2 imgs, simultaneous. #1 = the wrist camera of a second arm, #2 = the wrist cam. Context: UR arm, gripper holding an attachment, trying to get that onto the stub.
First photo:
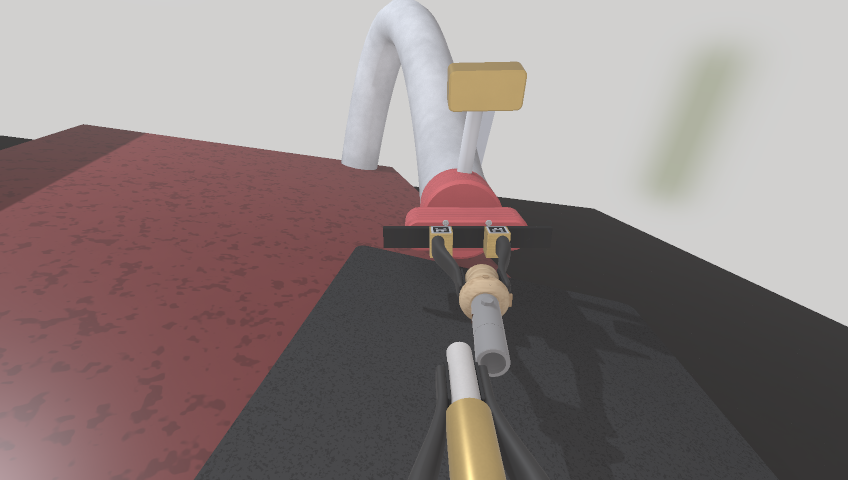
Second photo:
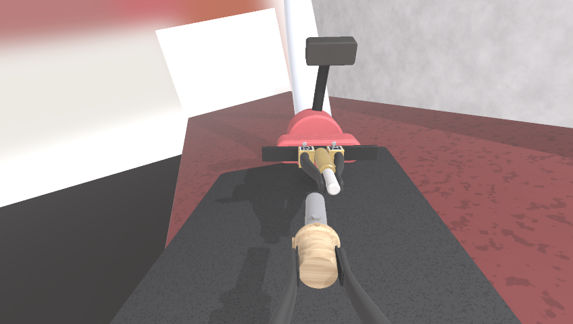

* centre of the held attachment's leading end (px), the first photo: (493, 363)
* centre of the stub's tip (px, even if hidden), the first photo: (458, 350)
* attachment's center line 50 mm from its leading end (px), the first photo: (484, 304)
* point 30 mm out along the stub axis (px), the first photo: (453, 312)
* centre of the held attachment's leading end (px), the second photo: (315, 200)
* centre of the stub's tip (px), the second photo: (334, 190)
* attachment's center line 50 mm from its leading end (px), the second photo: (316, 238)
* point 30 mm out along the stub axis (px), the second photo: (341, 209)
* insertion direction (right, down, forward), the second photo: [0.01, -0.34, 0.94]
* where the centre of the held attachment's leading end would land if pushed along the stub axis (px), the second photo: (314, 199)
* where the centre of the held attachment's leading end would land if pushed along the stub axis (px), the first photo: (493, 366)

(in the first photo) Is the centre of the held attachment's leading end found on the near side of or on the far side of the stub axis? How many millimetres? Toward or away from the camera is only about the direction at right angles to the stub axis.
far side, 11 mm

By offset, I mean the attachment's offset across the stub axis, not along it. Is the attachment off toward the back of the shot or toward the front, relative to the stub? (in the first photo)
Toward the back

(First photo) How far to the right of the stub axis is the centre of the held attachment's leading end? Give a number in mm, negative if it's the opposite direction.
13

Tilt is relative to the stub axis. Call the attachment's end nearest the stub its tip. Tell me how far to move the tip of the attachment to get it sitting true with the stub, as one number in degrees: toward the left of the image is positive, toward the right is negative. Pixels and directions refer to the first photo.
-5°

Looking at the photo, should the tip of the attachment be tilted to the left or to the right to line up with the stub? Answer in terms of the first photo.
To the right.

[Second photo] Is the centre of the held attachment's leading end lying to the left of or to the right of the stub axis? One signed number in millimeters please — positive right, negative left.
-17

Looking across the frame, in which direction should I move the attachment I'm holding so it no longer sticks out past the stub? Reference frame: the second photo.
To the right.
